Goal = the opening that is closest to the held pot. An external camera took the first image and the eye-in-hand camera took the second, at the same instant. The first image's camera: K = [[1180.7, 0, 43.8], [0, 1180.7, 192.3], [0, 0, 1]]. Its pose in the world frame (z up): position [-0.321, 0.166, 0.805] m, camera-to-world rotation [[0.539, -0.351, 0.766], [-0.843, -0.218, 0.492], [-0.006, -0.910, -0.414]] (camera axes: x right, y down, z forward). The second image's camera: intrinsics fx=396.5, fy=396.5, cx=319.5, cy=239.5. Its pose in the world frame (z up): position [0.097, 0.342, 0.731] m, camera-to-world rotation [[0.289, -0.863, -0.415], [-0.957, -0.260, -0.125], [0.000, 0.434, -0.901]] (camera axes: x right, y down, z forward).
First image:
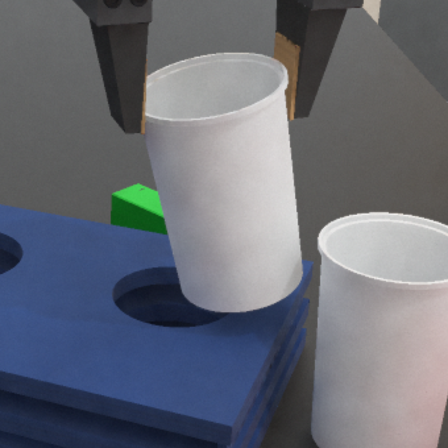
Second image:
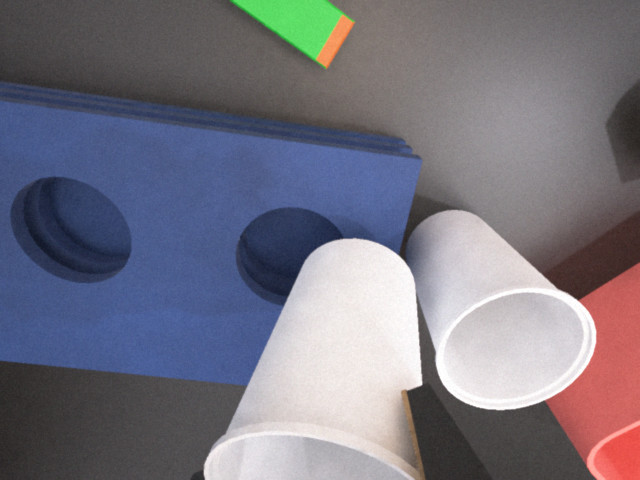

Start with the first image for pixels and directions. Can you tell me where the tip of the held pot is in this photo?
[241, 277]
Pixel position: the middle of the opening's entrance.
[173, 295]
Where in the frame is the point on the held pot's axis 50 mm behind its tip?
[219, 152]
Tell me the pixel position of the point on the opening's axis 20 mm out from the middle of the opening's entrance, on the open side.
[175, 246]
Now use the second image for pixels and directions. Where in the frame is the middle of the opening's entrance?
[292, 260]
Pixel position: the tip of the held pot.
[355, 287]
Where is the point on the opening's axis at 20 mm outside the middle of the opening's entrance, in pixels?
[288, 287]
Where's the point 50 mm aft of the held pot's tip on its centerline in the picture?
[334, 404]
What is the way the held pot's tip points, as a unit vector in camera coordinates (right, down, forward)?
[0.19, -0.52, 0.83]
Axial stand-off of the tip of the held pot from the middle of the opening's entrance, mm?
13.5 mm
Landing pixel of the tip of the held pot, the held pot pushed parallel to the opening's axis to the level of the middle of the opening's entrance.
[353, 269]
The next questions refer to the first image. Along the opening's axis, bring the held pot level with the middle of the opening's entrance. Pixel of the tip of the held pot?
[238, 310]
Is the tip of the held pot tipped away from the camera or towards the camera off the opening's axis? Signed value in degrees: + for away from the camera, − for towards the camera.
5
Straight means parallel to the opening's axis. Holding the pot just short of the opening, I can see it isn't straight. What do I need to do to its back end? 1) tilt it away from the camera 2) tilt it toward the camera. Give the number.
1
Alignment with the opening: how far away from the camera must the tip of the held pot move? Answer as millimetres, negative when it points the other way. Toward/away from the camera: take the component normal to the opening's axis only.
7.3
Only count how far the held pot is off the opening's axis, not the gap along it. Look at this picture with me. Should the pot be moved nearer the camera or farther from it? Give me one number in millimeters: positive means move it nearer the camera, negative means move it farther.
-7.3 mm
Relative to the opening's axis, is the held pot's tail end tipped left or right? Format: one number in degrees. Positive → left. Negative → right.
12
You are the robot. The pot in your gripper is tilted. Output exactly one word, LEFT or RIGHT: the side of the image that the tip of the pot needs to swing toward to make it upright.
LEFT
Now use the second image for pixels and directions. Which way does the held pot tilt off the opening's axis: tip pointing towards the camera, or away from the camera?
Towards
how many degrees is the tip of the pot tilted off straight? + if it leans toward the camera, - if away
+6°
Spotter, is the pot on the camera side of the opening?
No
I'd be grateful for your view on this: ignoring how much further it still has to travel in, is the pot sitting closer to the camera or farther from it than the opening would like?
farther
